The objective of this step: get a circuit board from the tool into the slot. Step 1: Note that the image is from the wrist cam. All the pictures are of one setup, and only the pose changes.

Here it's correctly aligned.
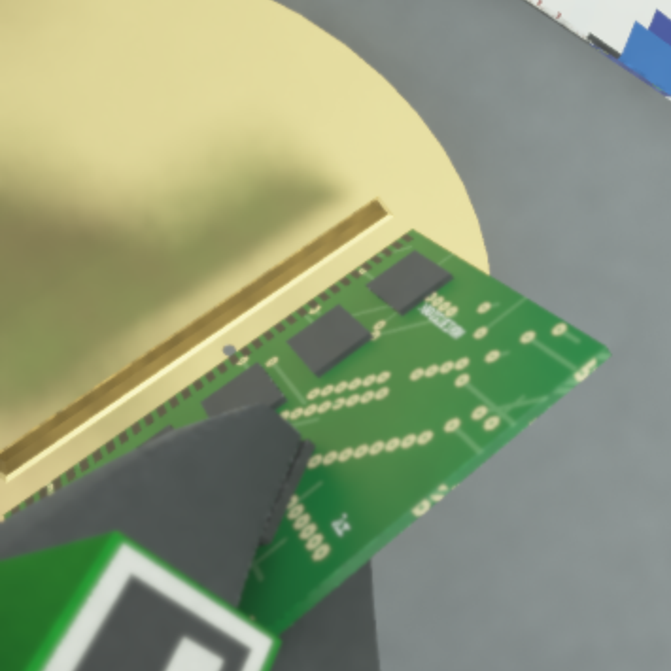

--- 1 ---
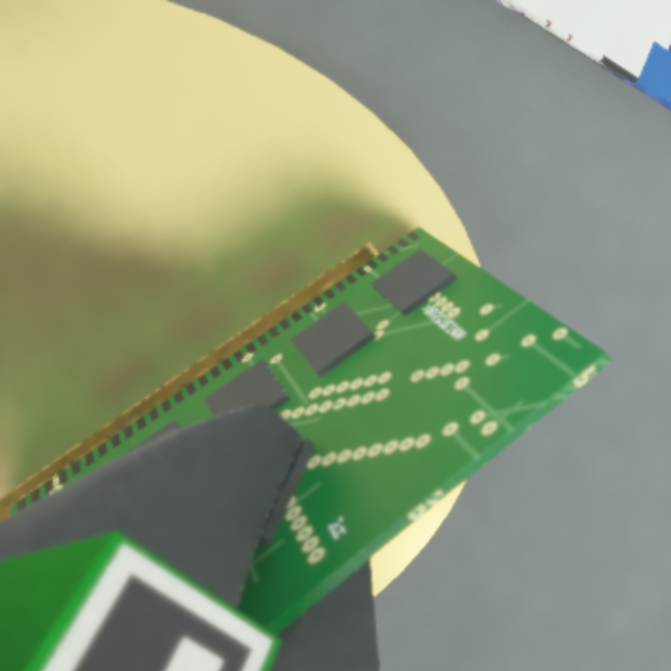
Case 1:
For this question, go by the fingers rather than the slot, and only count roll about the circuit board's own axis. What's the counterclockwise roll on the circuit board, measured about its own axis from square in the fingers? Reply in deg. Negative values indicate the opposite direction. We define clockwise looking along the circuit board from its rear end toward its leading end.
0

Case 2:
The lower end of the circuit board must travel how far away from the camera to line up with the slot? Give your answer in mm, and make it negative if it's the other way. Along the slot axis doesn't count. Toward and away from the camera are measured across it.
+2.7

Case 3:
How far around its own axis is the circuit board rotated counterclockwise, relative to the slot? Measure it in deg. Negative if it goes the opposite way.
-1

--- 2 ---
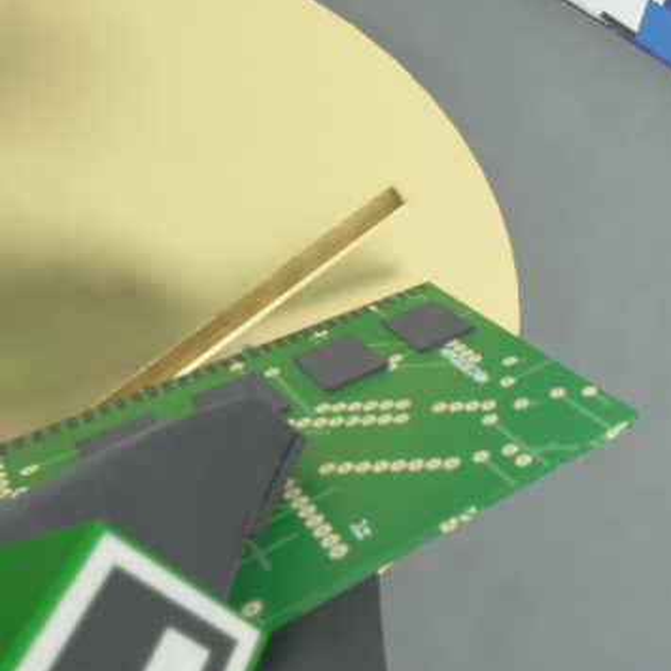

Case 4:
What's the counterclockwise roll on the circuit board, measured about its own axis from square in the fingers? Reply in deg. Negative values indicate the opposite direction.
-17

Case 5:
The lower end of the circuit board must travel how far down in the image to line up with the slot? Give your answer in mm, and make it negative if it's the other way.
-3.5

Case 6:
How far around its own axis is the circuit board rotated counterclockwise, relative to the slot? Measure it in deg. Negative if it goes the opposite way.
-19

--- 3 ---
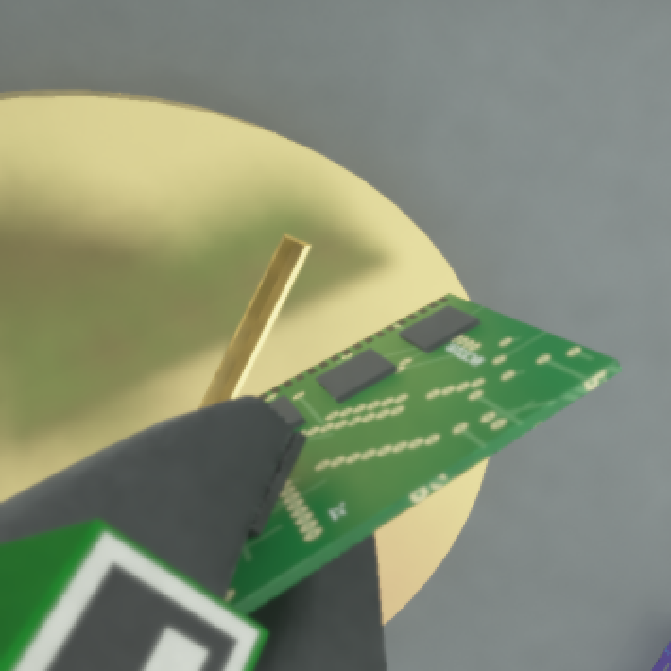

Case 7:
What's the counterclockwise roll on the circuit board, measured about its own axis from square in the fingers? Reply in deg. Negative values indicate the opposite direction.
-9

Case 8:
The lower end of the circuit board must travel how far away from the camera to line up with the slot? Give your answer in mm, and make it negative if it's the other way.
+7.0

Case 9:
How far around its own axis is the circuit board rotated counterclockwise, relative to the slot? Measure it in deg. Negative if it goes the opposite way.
-37
